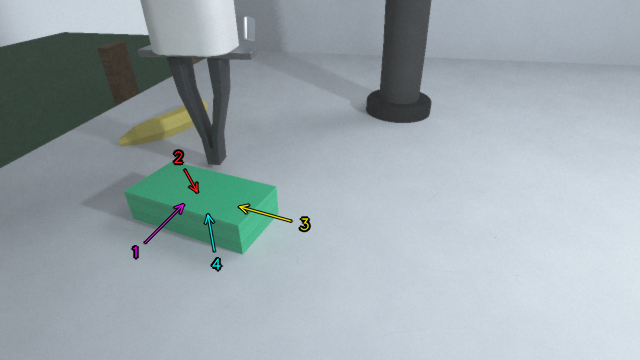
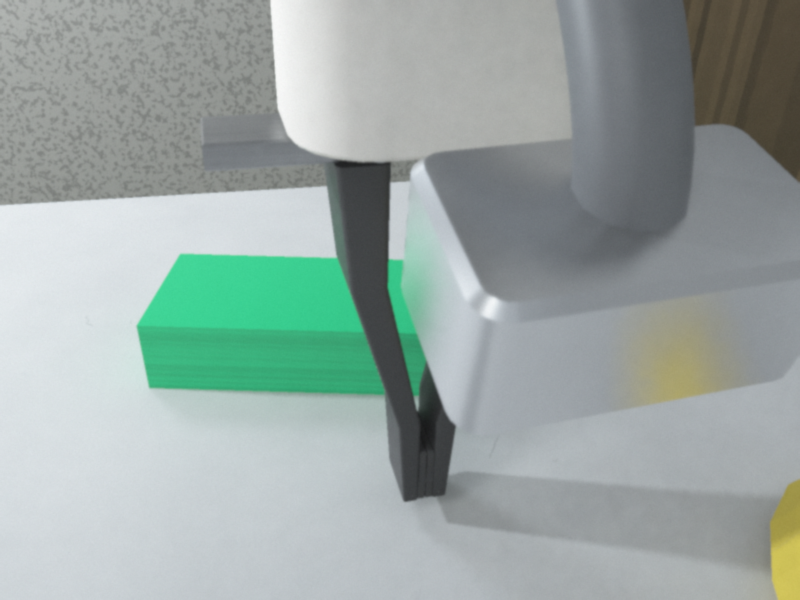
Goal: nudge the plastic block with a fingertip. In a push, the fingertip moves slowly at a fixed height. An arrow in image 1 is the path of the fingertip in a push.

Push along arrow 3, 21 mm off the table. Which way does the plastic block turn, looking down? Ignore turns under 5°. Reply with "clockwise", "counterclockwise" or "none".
none
